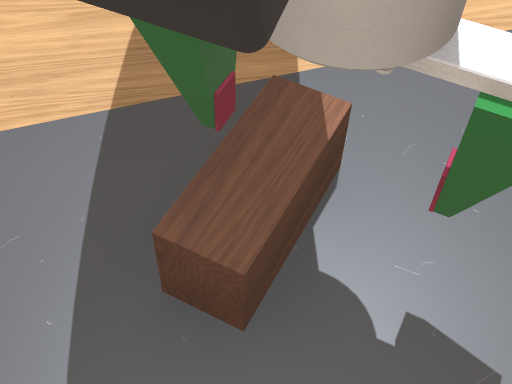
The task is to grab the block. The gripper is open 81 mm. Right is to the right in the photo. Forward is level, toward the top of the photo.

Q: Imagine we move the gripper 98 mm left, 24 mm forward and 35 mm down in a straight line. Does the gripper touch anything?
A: Yes
